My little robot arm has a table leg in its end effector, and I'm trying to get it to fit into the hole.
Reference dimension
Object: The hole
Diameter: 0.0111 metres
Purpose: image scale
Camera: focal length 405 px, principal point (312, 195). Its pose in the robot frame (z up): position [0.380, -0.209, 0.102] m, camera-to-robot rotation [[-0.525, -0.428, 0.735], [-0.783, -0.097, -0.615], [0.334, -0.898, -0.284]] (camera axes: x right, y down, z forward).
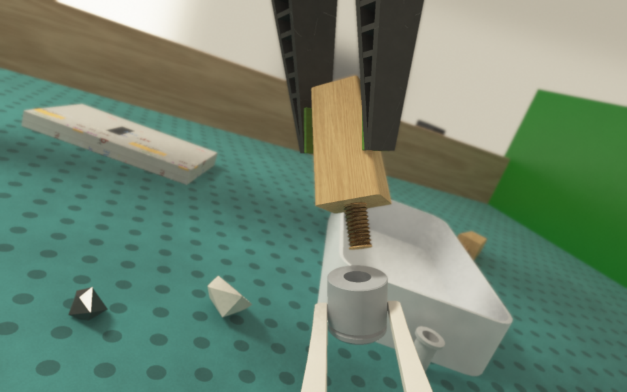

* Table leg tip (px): (360, 248)
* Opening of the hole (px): (357, 276)
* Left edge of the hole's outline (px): (343, 276)
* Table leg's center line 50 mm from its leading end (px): (345, 131)
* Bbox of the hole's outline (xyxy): [343, 271, 371, 282]
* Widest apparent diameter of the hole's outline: 28 px
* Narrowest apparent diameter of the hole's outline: 11 px
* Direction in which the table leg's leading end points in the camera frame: [0.10, 0.97, -0.22]
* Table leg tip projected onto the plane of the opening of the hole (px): (360, 274)
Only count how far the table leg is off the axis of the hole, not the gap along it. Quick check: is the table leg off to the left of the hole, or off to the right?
It's off to the right.
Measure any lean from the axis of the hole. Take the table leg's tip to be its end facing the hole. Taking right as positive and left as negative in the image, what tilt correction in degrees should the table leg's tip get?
-8°
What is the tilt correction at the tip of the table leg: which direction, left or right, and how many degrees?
Left, 8°
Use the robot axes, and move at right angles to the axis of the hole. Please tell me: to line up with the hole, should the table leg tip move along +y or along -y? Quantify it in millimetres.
+y, 2.4 mm
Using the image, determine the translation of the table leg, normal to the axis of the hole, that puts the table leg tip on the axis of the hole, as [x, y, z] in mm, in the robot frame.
[-0.9, 2.4, -0.4]
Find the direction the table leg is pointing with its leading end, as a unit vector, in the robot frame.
[-0.63, -0.04, -0.77]
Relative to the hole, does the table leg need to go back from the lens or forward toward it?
Forward toward the lens, 2.2 mm.
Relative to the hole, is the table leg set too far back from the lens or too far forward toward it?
Too far back from the lens, 2.2 mm.
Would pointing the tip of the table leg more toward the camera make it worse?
Yes
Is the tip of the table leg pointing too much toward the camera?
Yes
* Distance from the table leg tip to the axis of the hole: 2.6 mm
